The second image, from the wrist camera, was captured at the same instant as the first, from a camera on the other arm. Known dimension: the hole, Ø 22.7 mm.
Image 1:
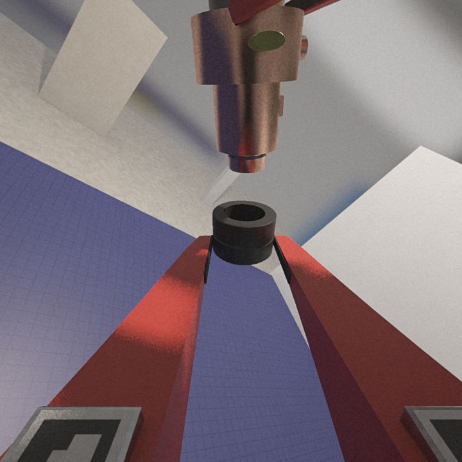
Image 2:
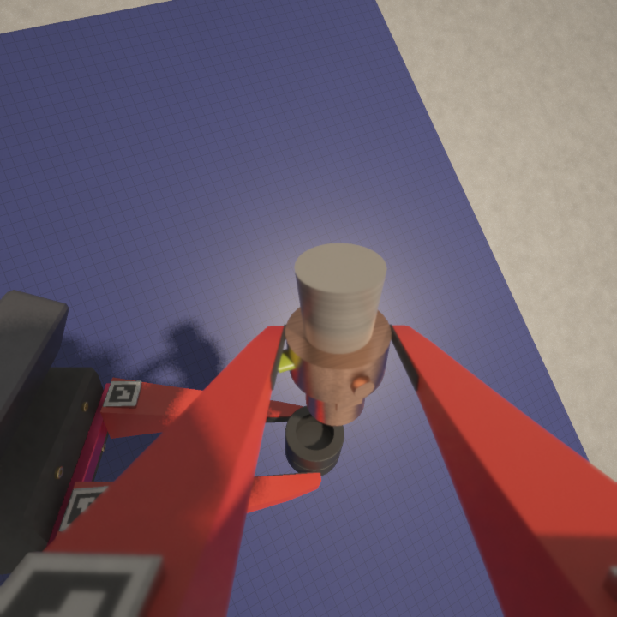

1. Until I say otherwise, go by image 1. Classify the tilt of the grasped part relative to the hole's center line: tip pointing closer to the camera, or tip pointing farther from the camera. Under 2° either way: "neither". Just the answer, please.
Farther
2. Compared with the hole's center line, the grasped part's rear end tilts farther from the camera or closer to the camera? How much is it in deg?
5° closer
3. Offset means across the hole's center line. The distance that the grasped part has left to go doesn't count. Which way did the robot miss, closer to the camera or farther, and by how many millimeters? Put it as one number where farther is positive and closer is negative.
+9.0 mm
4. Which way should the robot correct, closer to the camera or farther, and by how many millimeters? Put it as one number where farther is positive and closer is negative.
-9.0 mm
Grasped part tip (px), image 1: [246, 166]
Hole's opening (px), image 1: [244, 212]
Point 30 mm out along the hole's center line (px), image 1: [247, 155]
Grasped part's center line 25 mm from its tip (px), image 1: [246, 115]
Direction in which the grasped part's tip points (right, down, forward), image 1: [0.04, 0.84, 0.55]
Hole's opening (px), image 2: [315, 431]
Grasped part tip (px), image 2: [334, 410]
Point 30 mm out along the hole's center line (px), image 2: [319, 403]
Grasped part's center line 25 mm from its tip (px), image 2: [335, 381]
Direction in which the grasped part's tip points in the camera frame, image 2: [0.03, 0.77, 0.64]
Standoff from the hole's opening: 22.4 mm
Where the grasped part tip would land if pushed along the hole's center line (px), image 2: [330, 430]
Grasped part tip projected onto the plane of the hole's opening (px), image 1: [244, 205]
